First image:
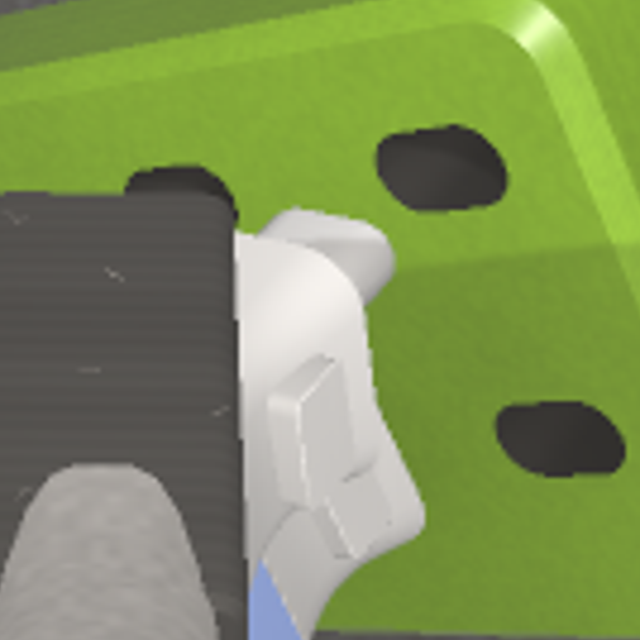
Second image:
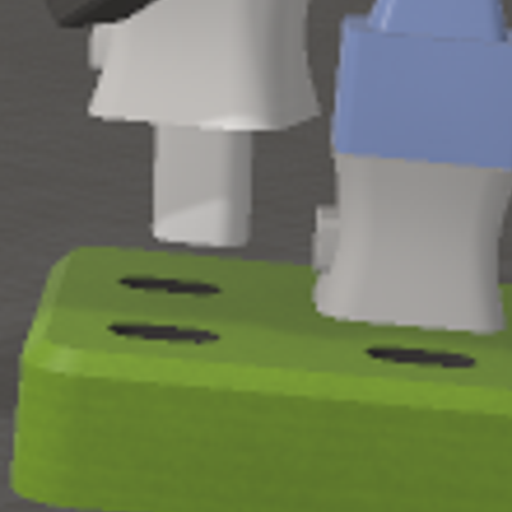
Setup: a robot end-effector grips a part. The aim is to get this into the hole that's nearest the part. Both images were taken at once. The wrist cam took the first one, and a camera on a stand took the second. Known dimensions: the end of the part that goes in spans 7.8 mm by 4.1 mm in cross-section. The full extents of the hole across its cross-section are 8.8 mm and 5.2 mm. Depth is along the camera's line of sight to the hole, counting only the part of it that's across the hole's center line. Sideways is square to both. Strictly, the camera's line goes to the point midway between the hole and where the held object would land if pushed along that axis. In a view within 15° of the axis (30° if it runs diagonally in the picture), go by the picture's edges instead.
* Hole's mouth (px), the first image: (440, 169)
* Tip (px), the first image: (334, 245)
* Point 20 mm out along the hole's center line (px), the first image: (236, 370)
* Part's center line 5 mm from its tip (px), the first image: (287, 294)
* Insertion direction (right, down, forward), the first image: [0.60, -0.58, 0.55]
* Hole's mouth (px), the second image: (163, 333)
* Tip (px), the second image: (200, 239)
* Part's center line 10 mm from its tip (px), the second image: (205, 112)
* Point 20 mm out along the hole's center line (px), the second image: (187, 80)
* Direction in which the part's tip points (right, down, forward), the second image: [-0.04, 0.99, 0.12]
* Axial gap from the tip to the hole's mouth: 8 mm
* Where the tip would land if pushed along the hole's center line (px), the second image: (191, 335)
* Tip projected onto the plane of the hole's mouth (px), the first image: (409, 172)

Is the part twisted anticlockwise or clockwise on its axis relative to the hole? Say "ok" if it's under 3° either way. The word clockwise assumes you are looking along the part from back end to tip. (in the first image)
Clockwise

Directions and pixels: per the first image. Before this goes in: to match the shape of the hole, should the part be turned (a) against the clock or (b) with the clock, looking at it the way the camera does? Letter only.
a

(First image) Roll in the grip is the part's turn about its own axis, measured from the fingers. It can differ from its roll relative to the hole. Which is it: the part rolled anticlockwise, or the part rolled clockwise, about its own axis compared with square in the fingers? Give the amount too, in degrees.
12° anticlockwise

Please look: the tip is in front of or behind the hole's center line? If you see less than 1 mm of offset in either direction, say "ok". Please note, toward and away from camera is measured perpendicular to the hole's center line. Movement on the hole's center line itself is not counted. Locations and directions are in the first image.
Behind

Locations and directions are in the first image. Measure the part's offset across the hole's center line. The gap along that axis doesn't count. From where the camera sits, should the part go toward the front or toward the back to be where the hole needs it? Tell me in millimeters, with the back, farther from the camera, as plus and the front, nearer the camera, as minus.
-2 mm
